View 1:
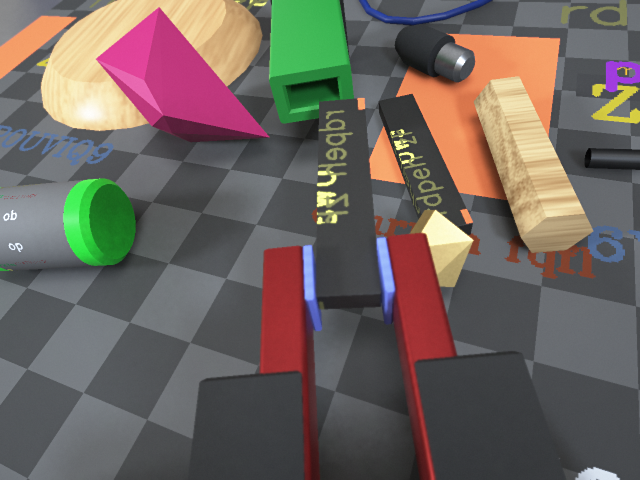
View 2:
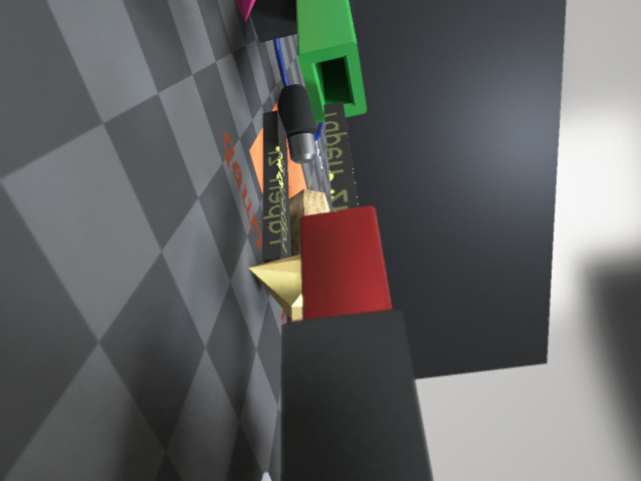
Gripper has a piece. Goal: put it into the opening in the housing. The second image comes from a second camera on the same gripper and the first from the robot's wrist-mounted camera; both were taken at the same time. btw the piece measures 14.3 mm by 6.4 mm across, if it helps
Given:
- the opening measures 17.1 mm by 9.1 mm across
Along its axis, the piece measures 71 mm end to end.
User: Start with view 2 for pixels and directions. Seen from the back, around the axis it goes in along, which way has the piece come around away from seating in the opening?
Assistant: Clockwise
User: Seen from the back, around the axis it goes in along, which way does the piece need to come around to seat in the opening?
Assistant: Counterclockwise
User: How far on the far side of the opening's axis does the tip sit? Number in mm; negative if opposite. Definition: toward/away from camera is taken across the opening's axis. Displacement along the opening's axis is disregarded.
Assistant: 9
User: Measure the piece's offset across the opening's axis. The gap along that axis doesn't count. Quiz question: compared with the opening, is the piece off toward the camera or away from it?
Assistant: Away from it
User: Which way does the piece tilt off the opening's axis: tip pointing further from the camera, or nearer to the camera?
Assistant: Further
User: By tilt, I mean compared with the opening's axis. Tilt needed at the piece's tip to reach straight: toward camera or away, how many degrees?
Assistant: Toward, 3°
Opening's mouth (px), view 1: x=313, y=95
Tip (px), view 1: x=342, y=107
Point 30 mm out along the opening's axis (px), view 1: x=317, y=157
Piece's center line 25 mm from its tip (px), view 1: x=344, y=160
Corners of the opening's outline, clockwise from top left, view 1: x=285, y=87, x=337, y=79, x=340, y=103, x=291, y=111
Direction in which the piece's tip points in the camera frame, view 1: [0.01, -0.80, 0.60]
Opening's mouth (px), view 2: x=334, y=85
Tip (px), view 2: x=336, y=121
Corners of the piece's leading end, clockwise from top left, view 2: x=323, y=104, x=343, y=101, x=348, y=137, x=330, y=140
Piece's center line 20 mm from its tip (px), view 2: x=340, y=159
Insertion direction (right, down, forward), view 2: [-0.05, -0.80, 0.60]
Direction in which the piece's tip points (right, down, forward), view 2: [-0.04, -0.76, 0.65]
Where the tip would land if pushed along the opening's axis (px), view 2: x=334, y=108
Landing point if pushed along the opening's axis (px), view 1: x=340, y=95
